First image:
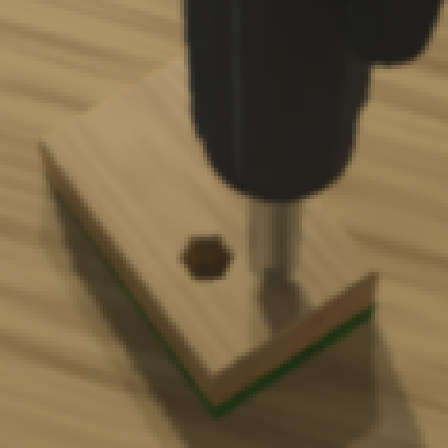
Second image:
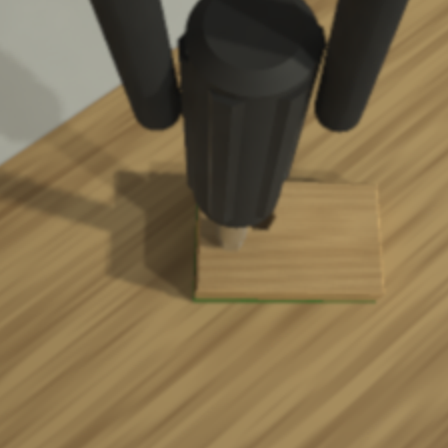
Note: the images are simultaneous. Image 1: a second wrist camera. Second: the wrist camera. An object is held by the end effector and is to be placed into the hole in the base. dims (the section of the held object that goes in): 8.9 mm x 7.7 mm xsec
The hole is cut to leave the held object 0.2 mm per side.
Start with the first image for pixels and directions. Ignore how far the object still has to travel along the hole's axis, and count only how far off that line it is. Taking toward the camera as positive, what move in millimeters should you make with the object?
-3.0 mm

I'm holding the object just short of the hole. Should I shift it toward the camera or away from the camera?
I should shift it away from the camera.

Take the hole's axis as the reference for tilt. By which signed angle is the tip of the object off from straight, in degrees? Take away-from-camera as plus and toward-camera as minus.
+3°

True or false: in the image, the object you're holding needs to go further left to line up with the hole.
True

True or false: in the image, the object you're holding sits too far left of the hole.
False
